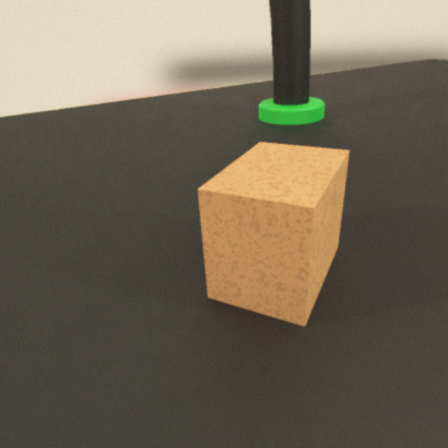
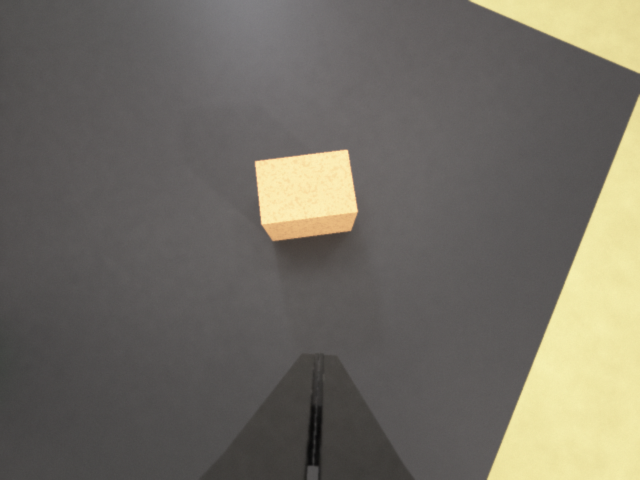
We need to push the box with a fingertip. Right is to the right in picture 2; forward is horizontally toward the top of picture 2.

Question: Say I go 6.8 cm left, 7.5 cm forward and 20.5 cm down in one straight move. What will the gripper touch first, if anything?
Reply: The table
